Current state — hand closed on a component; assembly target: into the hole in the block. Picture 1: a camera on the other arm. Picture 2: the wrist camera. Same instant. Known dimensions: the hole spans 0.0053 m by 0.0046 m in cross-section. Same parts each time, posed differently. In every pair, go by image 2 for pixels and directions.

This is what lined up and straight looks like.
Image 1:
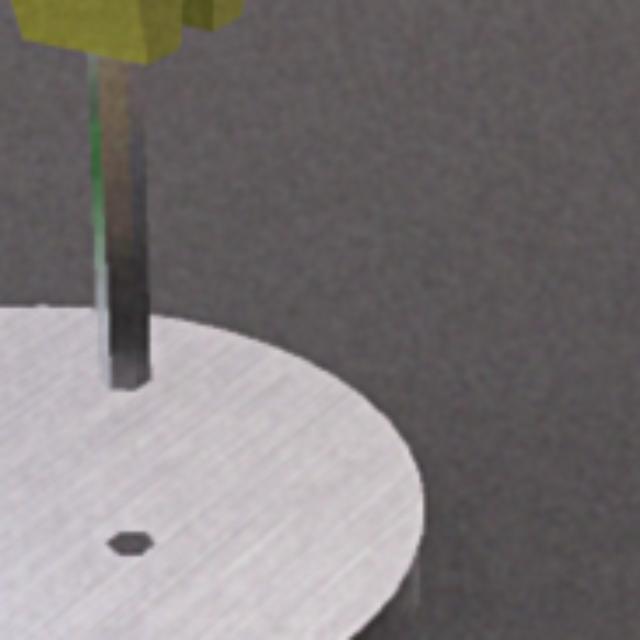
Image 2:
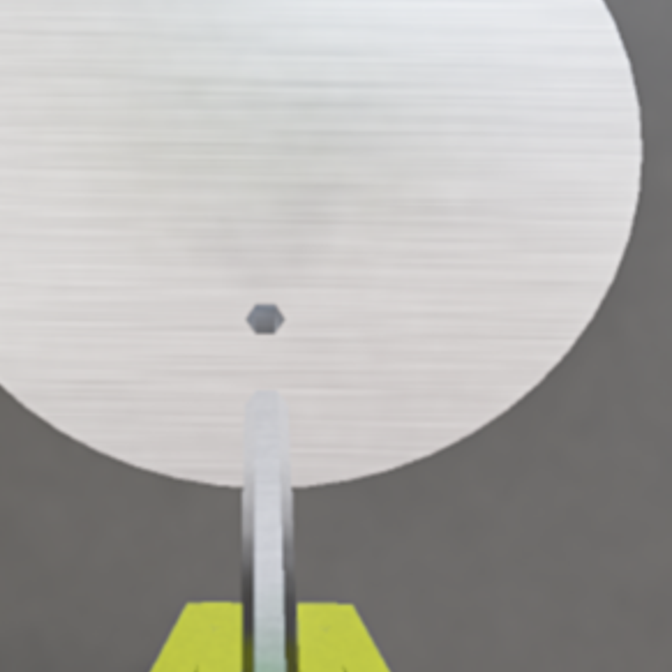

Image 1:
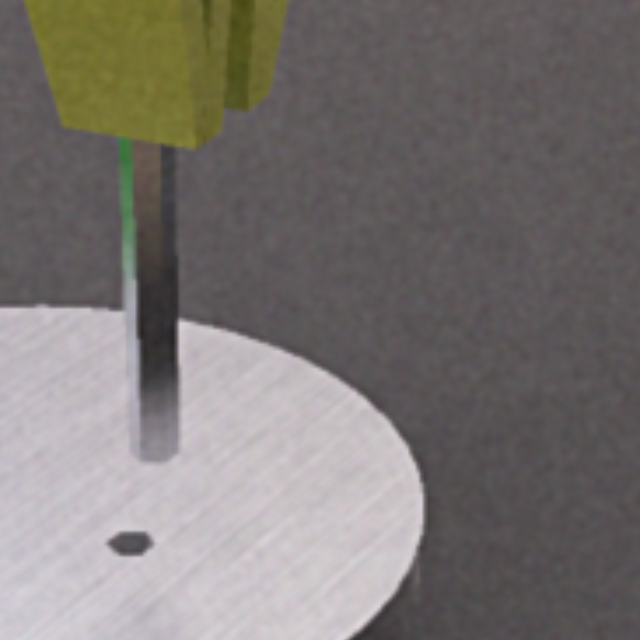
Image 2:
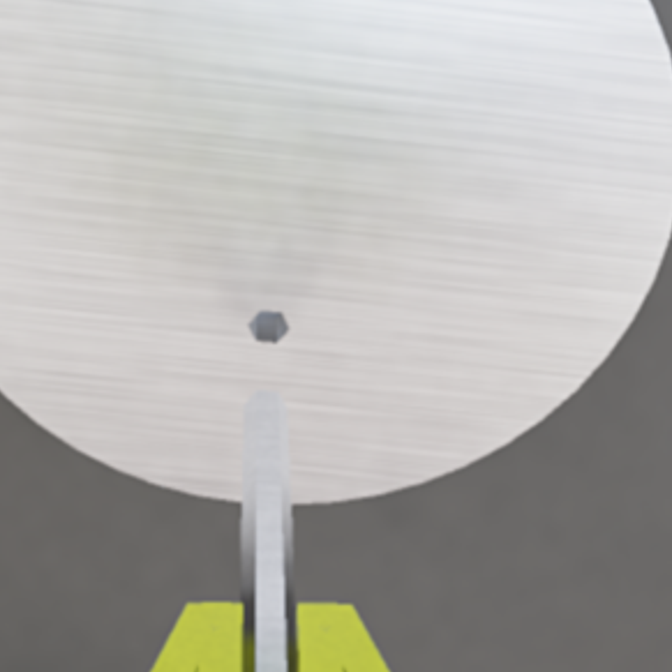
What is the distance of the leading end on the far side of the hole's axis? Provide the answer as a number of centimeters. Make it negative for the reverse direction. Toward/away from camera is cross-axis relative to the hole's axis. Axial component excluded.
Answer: 0.3

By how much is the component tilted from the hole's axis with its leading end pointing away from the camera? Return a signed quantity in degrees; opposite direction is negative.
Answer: 0
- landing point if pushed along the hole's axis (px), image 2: x=265, y=349

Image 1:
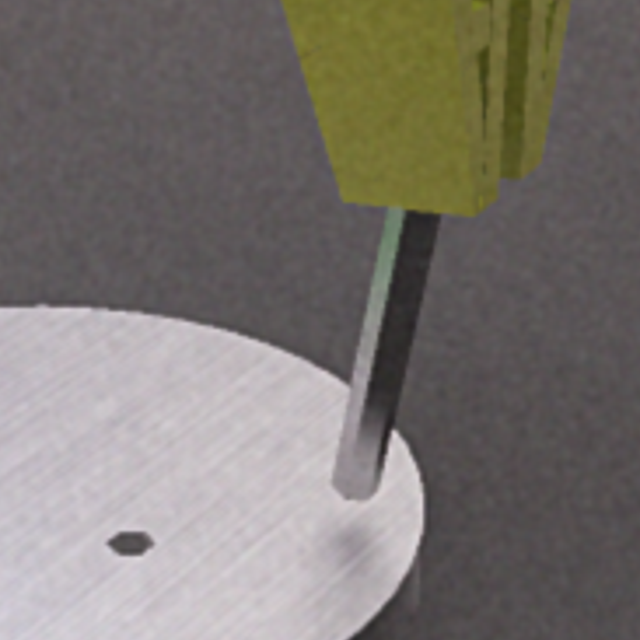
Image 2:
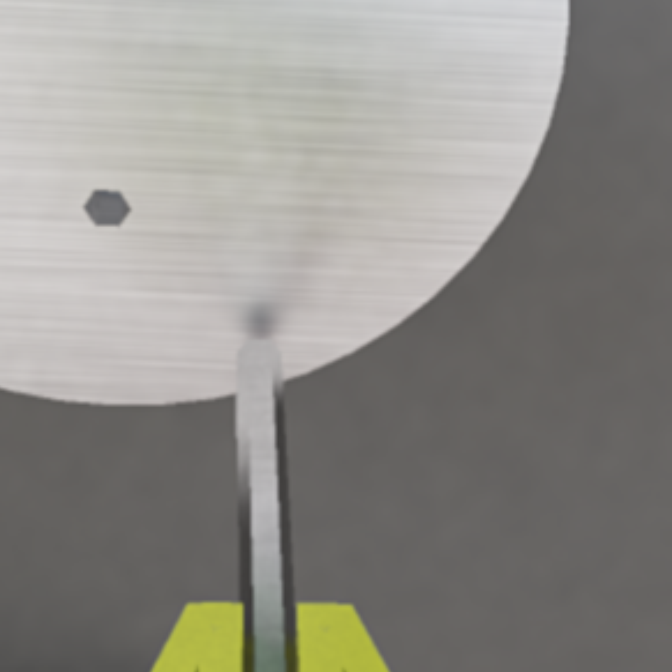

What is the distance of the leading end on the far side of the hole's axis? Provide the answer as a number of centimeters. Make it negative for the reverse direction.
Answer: 1.5

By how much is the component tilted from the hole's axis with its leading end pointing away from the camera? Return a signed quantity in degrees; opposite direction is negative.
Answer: -8
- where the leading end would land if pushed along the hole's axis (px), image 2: x=258, y=335

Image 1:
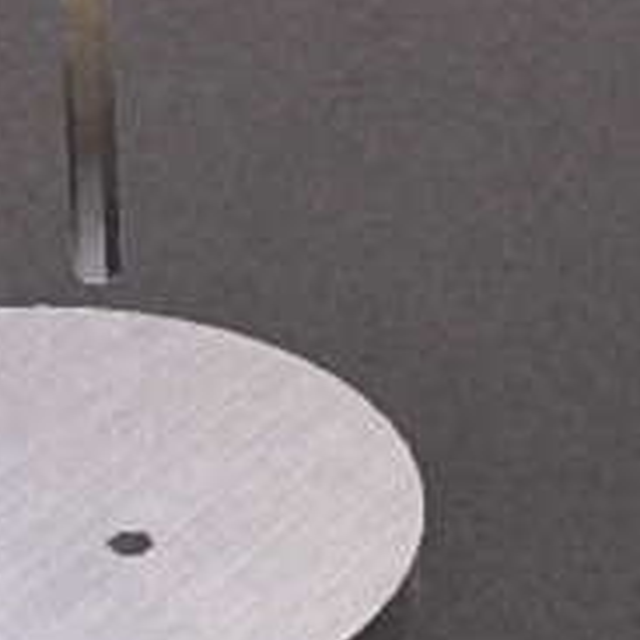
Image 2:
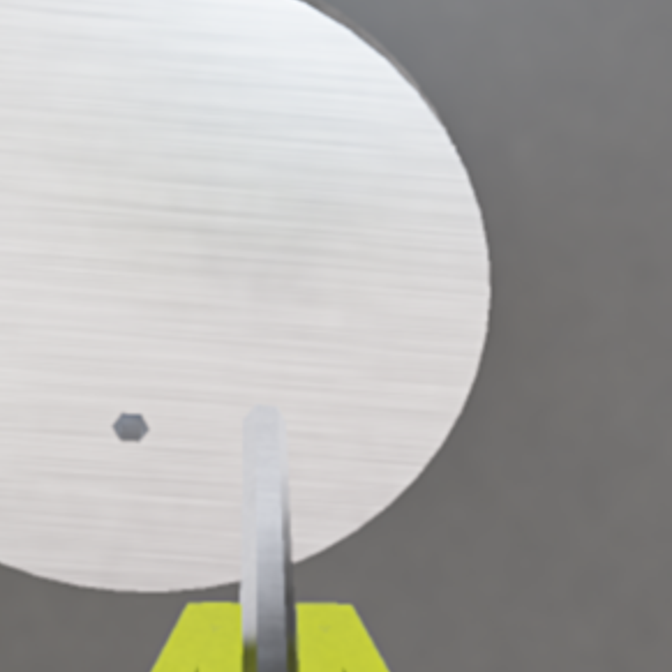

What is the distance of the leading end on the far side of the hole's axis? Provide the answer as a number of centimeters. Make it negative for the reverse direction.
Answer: -1.5

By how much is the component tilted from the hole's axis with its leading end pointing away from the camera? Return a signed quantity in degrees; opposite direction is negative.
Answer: 0
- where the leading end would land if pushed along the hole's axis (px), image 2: x=263, y=337

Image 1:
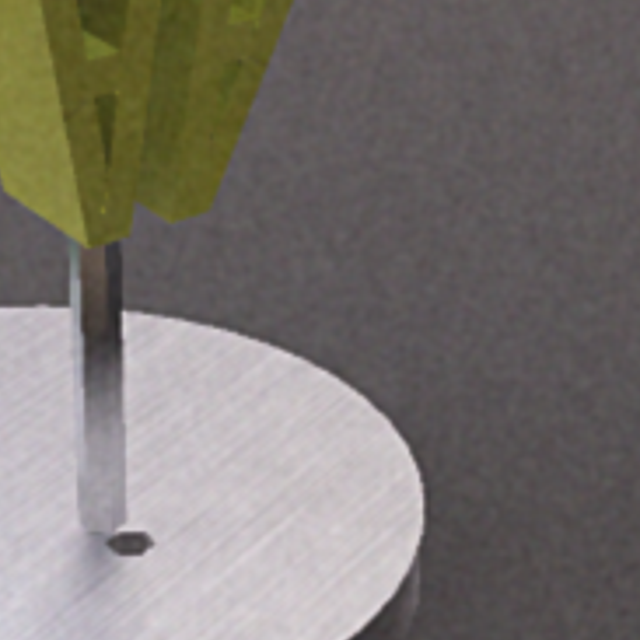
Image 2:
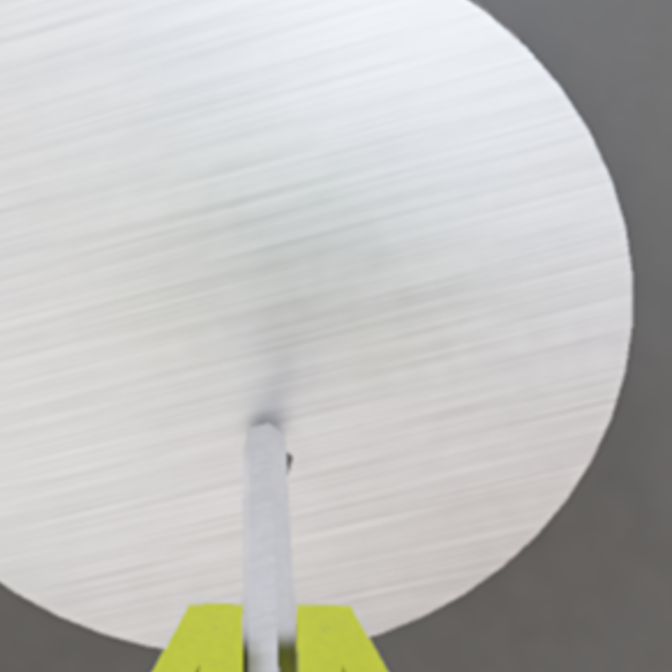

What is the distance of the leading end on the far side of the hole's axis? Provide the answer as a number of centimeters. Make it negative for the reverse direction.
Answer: -0.3

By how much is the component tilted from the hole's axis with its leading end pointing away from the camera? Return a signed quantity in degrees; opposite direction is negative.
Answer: 2
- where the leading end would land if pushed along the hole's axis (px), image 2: x=264, y=436

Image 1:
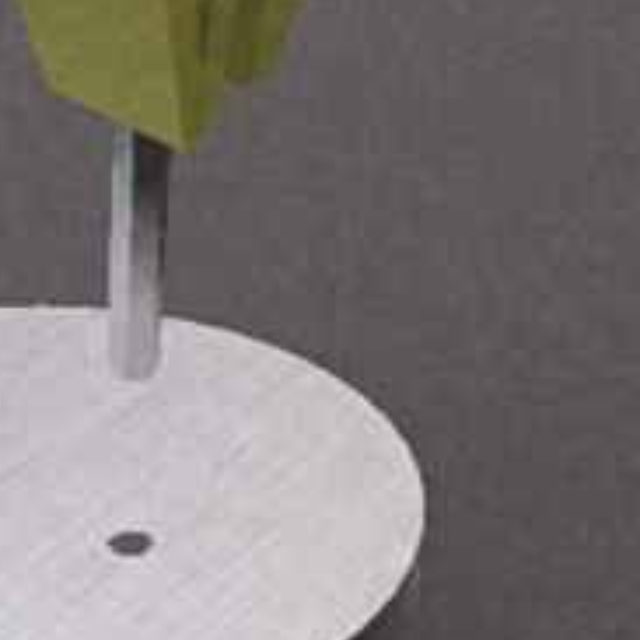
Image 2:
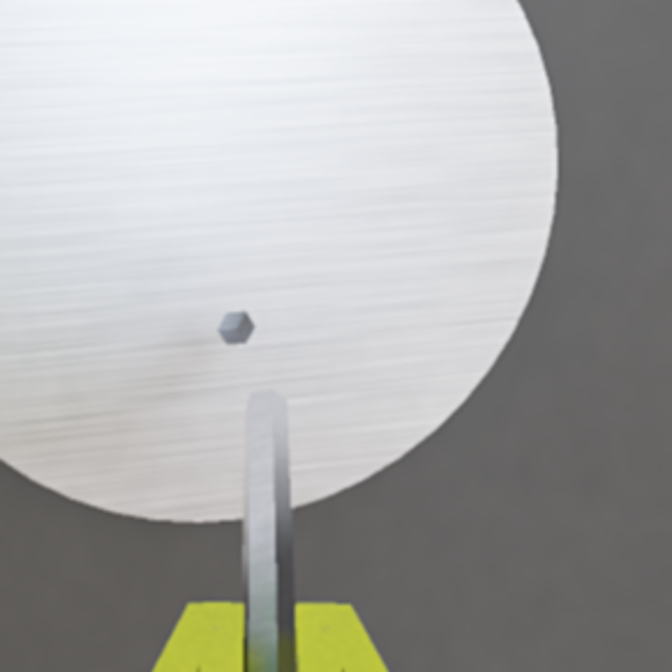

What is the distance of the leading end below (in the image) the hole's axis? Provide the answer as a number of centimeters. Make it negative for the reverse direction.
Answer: 0.2

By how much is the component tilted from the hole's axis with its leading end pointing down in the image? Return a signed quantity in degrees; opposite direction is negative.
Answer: -13
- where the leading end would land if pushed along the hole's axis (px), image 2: x=227, y=343
